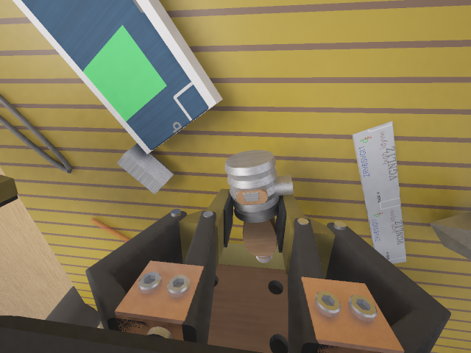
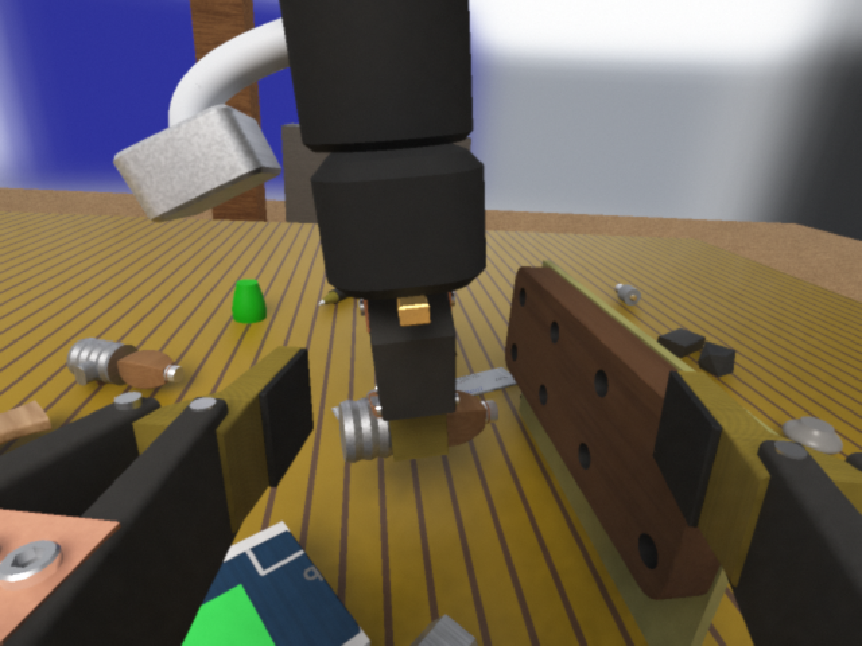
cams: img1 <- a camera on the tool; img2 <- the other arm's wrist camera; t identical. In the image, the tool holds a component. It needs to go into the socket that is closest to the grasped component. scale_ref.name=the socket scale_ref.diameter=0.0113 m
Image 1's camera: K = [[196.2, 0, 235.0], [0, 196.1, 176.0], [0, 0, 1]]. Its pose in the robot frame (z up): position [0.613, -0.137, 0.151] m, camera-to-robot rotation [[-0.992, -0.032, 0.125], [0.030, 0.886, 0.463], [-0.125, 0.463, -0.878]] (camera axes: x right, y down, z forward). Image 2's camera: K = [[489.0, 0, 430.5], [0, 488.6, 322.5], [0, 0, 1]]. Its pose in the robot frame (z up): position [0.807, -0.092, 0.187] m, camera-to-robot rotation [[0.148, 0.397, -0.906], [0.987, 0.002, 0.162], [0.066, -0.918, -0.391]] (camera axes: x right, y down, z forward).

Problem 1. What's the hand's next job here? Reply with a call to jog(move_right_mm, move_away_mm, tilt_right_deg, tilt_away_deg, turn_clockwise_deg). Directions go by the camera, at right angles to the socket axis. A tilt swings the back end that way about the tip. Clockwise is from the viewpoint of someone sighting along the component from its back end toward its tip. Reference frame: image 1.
jog(9.8, -1.7, 9, 0, 0)
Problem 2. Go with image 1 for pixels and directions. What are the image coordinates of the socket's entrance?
[275, 287]
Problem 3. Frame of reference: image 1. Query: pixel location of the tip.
[264, 256]
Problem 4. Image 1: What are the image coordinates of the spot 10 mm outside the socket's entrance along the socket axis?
[276, 278]
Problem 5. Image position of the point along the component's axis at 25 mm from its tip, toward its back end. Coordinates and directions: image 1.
[260, 229]
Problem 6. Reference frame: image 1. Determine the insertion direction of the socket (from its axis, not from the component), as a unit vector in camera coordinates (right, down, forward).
[0.03, 0.89, 0.46]
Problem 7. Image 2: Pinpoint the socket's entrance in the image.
[543, 394]
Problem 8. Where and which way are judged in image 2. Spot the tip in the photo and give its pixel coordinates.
[494, 410]
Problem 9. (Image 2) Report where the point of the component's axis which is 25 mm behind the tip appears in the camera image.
[446, 417]
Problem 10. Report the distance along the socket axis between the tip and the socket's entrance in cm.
2.89 cm
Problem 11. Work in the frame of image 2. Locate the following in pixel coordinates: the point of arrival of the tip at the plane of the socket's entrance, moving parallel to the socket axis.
[549, 409]
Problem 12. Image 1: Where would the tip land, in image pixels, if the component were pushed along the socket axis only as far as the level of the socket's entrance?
[262, 282]
